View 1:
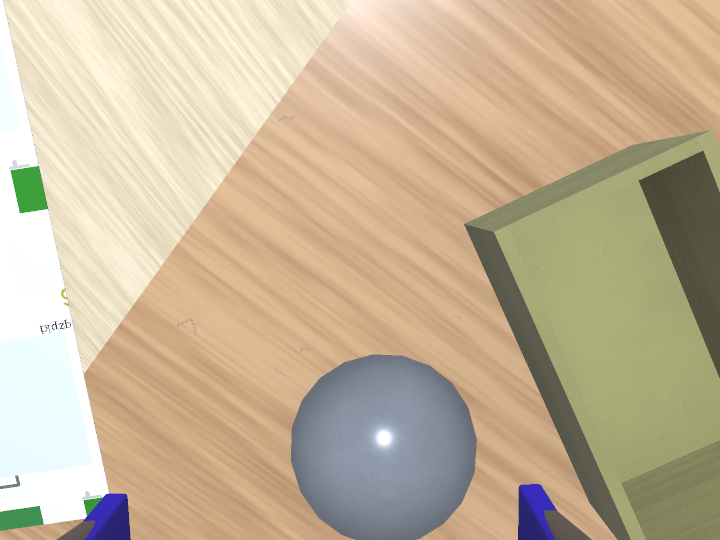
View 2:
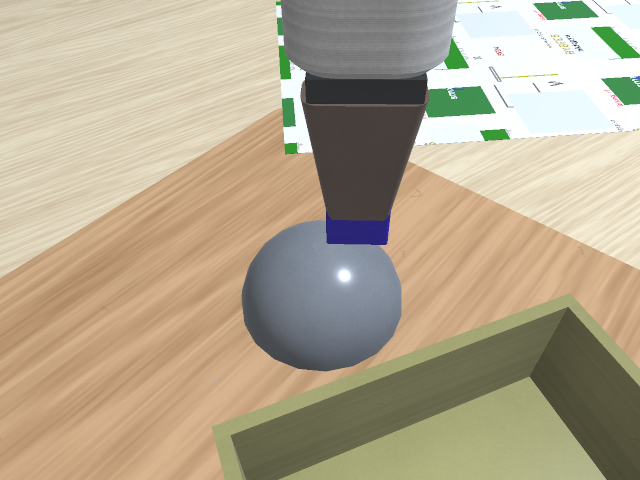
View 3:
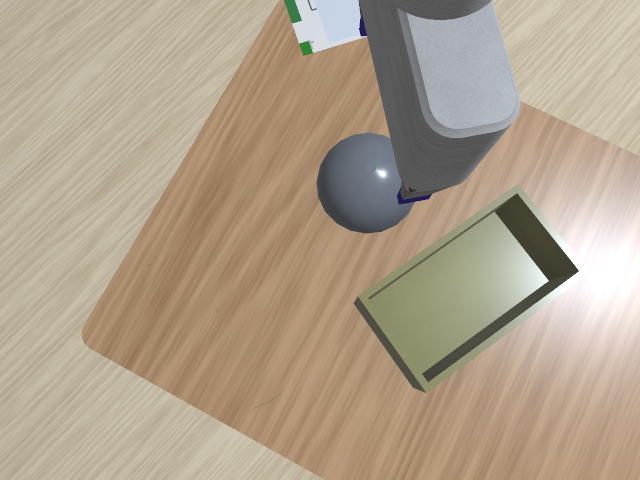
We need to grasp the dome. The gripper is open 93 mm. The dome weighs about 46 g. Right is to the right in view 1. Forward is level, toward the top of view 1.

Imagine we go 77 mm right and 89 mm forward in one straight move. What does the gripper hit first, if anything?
Nothing
